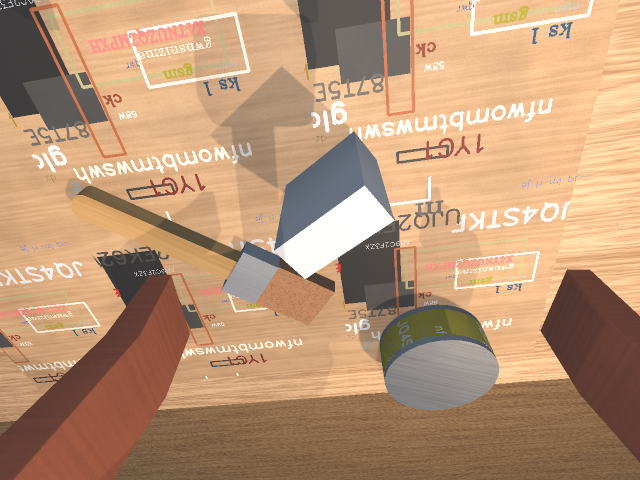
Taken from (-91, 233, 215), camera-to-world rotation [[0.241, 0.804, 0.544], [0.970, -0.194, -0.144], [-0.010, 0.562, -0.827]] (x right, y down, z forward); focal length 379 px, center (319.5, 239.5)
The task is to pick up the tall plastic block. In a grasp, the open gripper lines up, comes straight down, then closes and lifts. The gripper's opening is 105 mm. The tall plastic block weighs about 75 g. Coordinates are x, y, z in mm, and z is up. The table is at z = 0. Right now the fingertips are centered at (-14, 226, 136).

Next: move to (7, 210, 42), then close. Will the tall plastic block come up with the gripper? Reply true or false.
true

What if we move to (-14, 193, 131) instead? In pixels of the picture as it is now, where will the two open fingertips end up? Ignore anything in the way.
(87, 314) and (429, 310)

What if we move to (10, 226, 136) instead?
(214, 359) and (545, 357)

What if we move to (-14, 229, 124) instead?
(200, 276) and (540, 272)

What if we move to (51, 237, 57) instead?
(296, 285) and (489, 283)

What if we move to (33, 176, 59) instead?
(178, 283) and (372, 280)

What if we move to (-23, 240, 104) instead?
(235, 215) and (547, 210)
